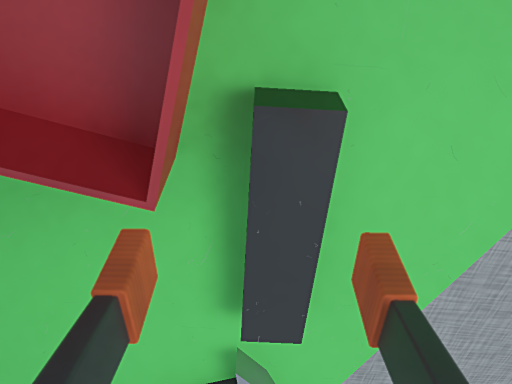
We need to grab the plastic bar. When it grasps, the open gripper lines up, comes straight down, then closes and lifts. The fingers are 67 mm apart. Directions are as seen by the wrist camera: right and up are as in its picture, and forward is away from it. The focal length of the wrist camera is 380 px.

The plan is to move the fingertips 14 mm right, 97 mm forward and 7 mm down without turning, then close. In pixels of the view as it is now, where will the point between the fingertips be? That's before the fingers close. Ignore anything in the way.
[279, 240]

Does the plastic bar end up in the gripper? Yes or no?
Yes

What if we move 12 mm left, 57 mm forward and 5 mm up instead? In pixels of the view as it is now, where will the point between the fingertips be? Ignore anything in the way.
[231, 226]

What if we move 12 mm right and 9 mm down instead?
[292, 282]
